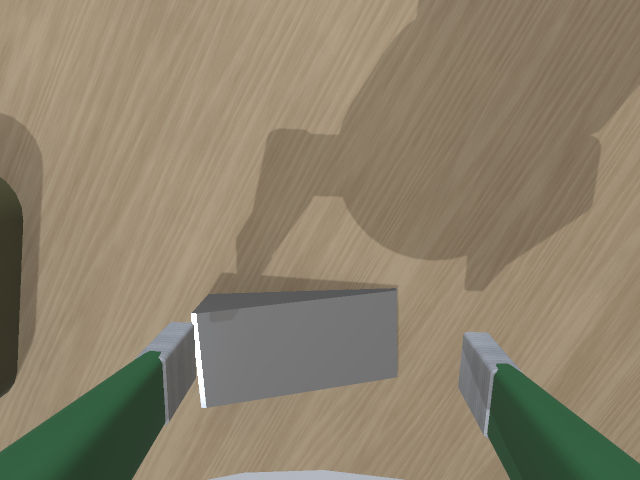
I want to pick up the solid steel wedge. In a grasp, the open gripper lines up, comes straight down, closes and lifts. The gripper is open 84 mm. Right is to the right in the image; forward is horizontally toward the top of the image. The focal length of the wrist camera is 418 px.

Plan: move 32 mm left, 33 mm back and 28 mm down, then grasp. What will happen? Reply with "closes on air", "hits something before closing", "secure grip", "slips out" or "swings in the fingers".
slips out
